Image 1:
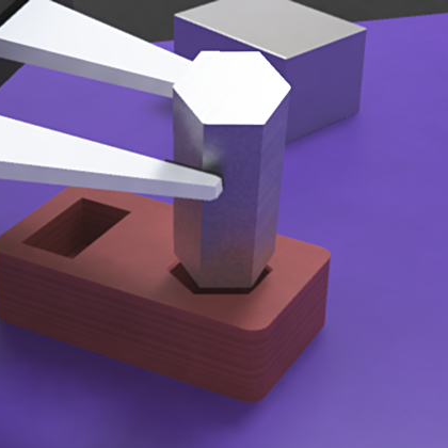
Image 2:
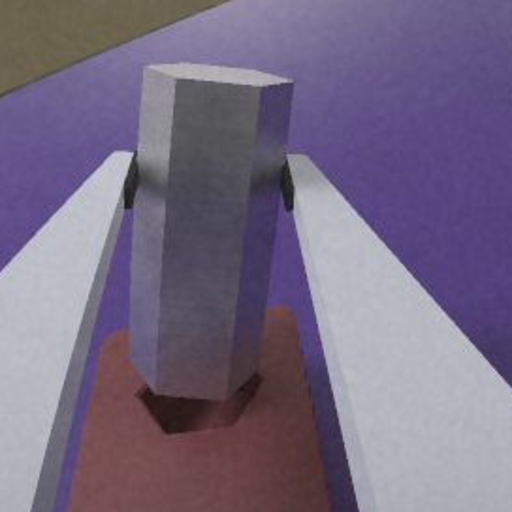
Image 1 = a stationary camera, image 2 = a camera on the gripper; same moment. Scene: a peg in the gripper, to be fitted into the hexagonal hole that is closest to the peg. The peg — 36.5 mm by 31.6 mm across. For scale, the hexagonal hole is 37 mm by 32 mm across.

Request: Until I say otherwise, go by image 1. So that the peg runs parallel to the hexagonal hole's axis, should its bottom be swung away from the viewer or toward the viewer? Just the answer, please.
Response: toward

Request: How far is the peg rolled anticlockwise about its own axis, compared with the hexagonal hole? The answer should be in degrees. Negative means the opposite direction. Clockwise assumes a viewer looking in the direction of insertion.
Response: 0

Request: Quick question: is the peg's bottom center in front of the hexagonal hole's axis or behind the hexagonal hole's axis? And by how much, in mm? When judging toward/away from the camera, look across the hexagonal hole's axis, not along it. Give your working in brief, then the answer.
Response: Image 1: bottom at [224, 252], hexagonal hole at [219, 269]
Image 2: bottom at [193, 364], hexagonal hole at [199, 386]
Let g be the gap along the axis, d the offset away from image 1's camera, and s the offset to the right in image 1
s ≈ 1.4 mm
In image 1 it looks 6.1 mm out along the axis: 0.85 g + 0.52 d = 6.1
In image 2 it looks 0.4 mm across the axis (right is positive): -0.98 d - 0.2 s = 0.4
Solving: g = 7.6 mm, d = -0.7 mm
=> 0.7 mm in front
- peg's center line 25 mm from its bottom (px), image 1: [226, 207]
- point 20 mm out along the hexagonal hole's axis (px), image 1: [221, 221]
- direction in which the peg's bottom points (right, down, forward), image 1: [-0.06, 0.59, 0.80]
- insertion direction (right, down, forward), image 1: [-0.05, 0.84, 0.55]
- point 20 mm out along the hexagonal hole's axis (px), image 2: [181, 336]
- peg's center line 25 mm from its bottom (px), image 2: [199, 287]
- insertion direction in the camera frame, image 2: [0.19, 0.92, 0.34]
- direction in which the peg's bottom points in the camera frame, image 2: [-0.11, 0.98, 0.16]
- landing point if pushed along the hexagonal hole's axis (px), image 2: [199, 382]
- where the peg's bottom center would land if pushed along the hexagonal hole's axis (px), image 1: [223, 270]

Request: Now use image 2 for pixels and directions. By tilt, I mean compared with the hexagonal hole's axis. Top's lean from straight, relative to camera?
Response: 5° away from the camera.

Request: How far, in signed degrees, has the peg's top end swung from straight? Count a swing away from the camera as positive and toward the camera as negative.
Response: +5°

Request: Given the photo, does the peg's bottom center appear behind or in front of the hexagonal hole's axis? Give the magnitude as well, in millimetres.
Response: 1.6 mm behind

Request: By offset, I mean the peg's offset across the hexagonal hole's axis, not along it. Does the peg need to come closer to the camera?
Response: Yes.
